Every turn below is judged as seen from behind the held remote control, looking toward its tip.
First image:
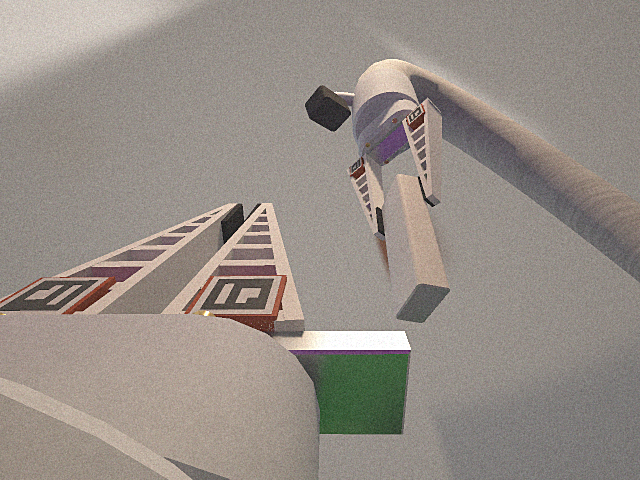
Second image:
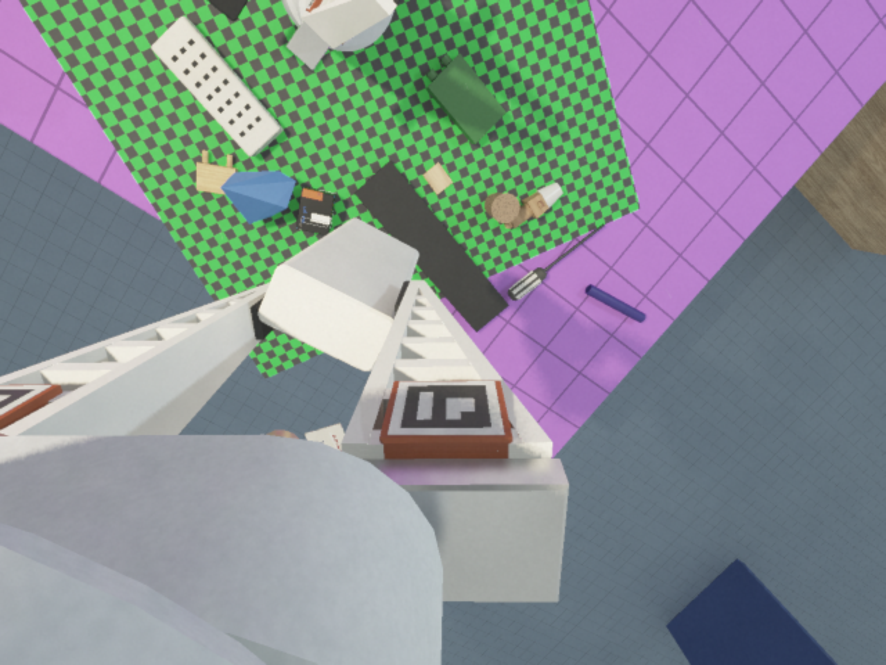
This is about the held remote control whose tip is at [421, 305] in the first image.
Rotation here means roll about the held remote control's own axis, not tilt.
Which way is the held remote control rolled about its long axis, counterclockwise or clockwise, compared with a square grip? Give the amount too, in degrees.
29° clockwise
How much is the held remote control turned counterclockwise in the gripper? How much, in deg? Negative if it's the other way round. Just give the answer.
-29
